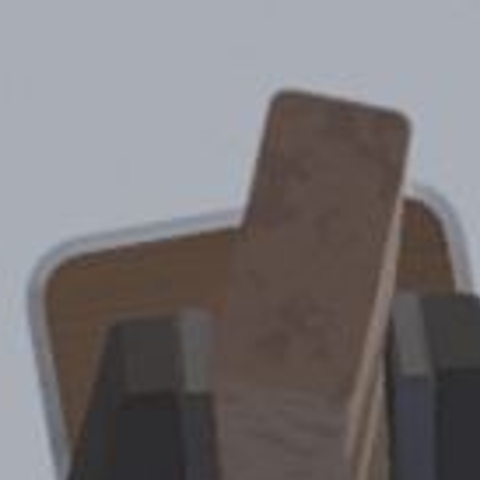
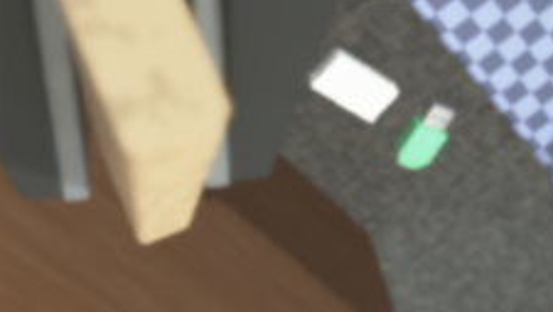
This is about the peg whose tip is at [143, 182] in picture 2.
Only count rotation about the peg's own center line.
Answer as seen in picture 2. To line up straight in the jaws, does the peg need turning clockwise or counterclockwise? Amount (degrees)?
clockwise, 17°
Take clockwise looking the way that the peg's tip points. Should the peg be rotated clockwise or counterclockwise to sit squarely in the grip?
clockwise
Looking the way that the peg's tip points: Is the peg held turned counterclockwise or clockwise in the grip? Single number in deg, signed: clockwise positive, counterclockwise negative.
-17
